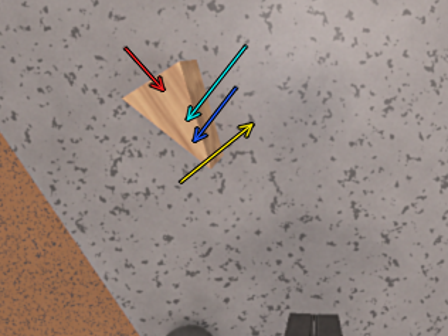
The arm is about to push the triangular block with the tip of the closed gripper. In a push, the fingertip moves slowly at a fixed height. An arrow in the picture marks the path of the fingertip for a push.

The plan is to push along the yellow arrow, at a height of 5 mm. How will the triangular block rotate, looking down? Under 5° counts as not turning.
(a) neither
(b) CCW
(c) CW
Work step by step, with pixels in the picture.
The push goes from (180, 181) to (251, 124).
In the picture, it goes mostly right.
The center of mass is at (180, 106). Projected to the push's height, it's at (187, 103).
The push's line passes below the center of mass.
Pushing right, below the center of mass, turns it counterclockwise.
Answer: b
